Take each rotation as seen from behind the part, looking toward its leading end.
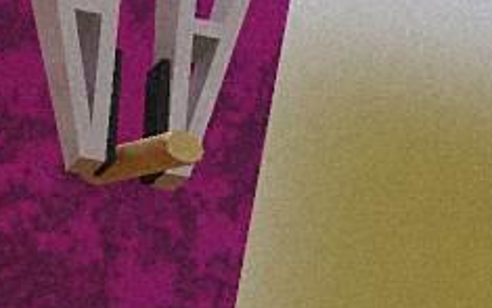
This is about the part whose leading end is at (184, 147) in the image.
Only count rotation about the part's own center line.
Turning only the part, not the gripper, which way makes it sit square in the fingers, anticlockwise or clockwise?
Clockwise

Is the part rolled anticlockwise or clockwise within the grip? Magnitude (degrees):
12 degrees anticlockwise
